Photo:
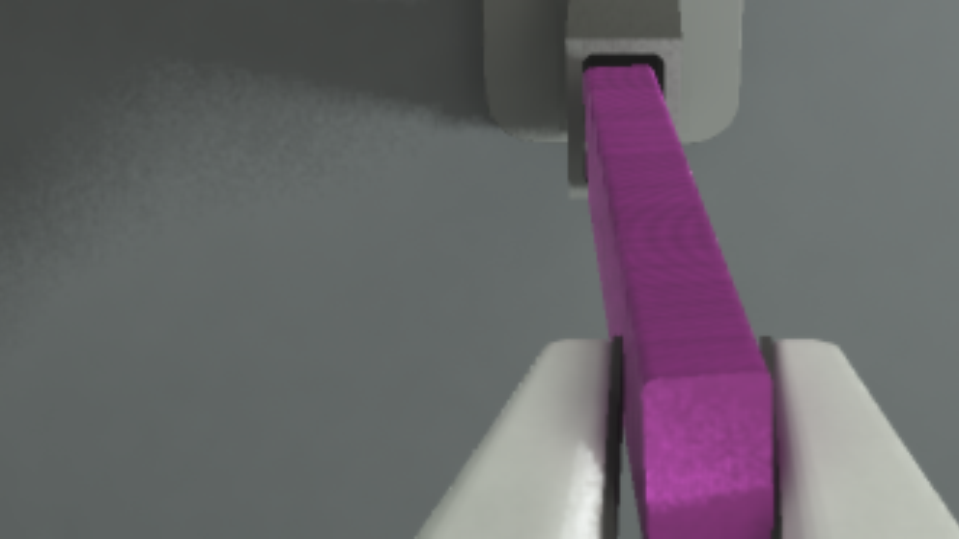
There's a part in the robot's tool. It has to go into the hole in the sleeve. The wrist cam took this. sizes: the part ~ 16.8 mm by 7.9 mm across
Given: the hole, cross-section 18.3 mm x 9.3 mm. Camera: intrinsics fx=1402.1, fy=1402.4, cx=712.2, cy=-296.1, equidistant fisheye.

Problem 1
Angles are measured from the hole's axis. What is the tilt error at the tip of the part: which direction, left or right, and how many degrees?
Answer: Left, 4°

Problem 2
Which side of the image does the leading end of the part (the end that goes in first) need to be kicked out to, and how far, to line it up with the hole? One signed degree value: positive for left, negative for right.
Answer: -4°

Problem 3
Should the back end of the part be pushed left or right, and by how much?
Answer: Left, 4°

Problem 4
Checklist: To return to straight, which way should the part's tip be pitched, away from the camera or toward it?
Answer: The tip should be pitched 15° toward the camera.

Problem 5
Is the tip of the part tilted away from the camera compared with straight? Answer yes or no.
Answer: yes
